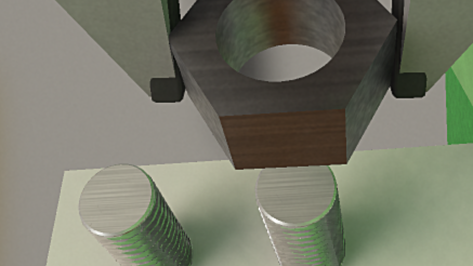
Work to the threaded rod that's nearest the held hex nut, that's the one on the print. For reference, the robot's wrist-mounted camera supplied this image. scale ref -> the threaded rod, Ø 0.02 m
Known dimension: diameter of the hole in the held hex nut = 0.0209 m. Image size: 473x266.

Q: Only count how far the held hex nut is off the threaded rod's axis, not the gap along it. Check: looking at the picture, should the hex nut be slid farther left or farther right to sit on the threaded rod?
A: Farther left
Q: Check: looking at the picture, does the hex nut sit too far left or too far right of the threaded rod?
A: Too far right
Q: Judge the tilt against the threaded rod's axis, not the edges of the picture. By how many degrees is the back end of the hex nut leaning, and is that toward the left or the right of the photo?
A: 2°, toward the right.
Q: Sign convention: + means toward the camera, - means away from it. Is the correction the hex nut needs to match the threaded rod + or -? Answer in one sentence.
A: The correction is -.
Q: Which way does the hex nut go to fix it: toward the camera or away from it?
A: Away from the camera, 1.4 mm.
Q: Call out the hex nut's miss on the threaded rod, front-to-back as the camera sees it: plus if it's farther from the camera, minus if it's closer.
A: -1.4 mm
